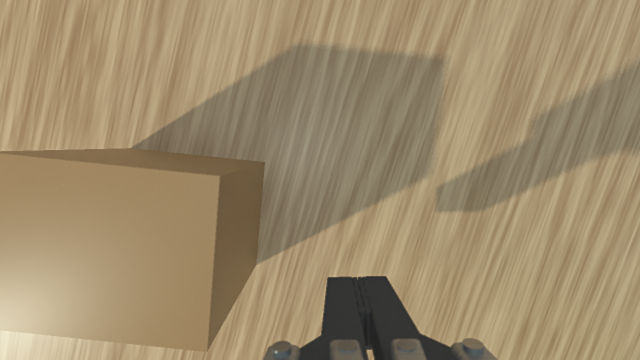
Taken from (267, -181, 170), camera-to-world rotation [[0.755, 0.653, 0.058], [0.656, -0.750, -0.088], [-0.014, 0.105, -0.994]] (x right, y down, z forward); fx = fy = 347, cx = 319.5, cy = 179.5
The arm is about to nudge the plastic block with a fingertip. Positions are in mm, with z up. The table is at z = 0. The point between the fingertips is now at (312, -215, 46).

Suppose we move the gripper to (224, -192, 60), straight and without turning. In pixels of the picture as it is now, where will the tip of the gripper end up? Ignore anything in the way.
(198, 77)

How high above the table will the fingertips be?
60 mm

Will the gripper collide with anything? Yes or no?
Yes

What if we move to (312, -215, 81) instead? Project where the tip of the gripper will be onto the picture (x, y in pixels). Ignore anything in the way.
(369, 347)

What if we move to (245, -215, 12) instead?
(240, 167)

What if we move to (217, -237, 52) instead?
(109, 171)
